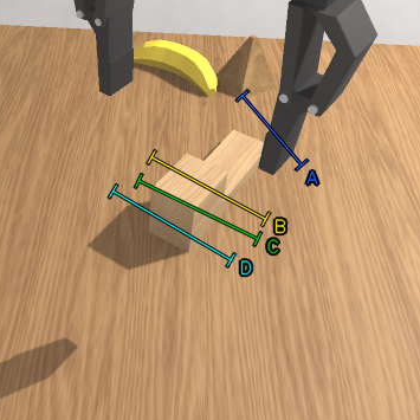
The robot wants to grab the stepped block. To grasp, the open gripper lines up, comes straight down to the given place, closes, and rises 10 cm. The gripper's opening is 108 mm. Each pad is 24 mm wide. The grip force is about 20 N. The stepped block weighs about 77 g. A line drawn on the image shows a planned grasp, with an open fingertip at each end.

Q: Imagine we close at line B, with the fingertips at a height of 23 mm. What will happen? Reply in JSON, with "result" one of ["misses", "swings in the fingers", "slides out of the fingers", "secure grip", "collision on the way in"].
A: {"result": "secure grip"}
